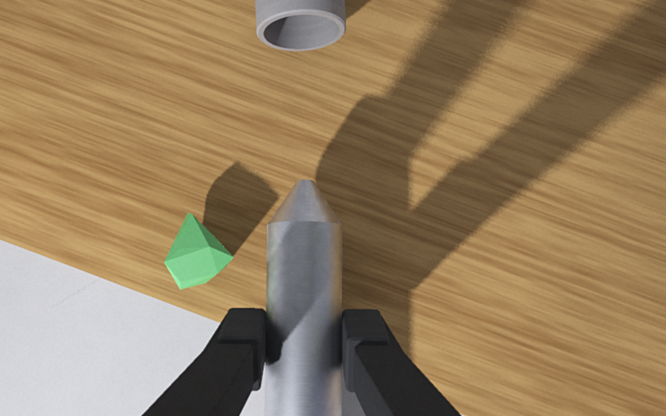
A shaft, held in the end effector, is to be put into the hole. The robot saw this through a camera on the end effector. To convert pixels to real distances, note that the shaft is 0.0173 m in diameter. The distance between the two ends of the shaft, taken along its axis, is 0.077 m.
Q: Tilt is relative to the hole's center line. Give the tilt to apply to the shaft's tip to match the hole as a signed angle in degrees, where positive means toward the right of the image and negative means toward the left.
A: -3°
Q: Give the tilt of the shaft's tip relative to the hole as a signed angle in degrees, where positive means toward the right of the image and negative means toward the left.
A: +3°
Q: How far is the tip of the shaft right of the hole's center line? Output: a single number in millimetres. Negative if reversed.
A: -1
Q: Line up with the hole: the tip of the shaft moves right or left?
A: Right
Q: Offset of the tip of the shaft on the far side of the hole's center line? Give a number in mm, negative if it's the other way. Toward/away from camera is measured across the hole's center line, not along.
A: 0
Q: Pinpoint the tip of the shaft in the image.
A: (305, 181)
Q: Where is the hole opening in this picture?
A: (301, 33)
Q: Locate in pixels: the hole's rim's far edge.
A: (302, 48)
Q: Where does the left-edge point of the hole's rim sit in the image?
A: (263, 35)
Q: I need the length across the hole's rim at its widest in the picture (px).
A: 76 px
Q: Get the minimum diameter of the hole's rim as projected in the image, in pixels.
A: 34 px
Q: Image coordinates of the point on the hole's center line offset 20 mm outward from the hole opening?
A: (305, 115)
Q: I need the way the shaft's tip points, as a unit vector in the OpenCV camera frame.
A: [0.01, -1.00, 0.09]
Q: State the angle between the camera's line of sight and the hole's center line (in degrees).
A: 65 degrees
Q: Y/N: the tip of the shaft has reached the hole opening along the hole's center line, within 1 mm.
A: No
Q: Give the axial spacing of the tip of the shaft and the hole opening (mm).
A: 35 mm
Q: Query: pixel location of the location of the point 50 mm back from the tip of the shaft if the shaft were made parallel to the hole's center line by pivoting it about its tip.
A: (316, 401)
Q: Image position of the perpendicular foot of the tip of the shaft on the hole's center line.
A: (309, 180)
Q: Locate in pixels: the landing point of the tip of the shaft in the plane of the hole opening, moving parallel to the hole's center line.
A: (297, 33)
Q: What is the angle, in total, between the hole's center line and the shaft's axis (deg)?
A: 3 degrees
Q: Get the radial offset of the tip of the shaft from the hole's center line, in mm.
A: 1 mm
